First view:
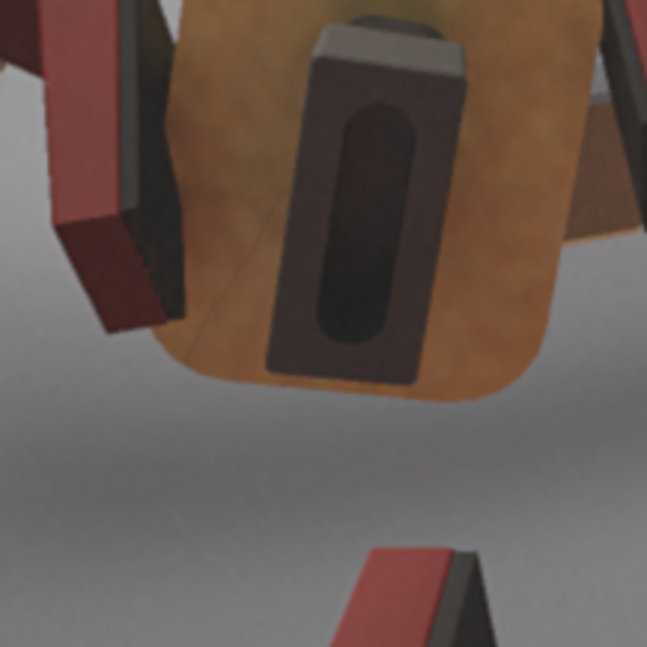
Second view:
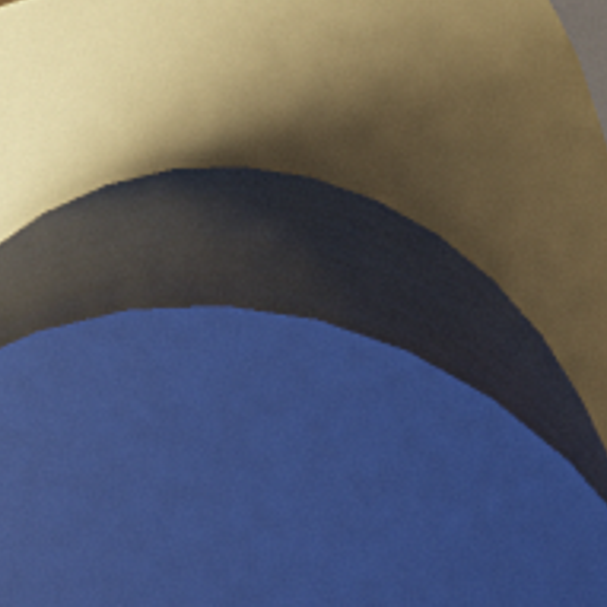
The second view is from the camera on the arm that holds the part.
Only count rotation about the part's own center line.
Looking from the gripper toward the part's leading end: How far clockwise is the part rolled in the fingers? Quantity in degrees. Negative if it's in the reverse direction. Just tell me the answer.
-18
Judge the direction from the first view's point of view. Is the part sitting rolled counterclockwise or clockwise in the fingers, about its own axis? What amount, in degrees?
clockwise, 18°
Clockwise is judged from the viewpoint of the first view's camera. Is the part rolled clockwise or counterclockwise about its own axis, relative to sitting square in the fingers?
clockwise
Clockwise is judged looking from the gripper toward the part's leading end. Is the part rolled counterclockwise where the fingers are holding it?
yes
